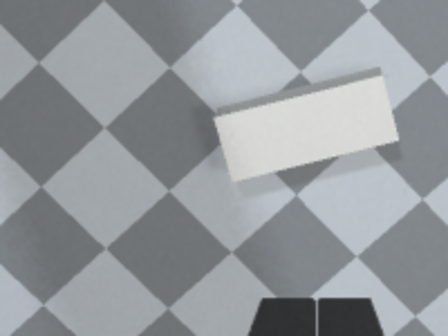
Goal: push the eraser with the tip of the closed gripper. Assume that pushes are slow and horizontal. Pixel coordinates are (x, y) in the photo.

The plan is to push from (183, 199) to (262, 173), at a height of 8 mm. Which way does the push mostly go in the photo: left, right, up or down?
right

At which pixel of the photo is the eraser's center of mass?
(306, 123)

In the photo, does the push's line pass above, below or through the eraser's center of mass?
Below it

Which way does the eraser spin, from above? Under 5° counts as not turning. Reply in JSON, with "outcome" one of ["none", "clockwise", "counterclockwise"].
{"outcome": "counterclockwise"}
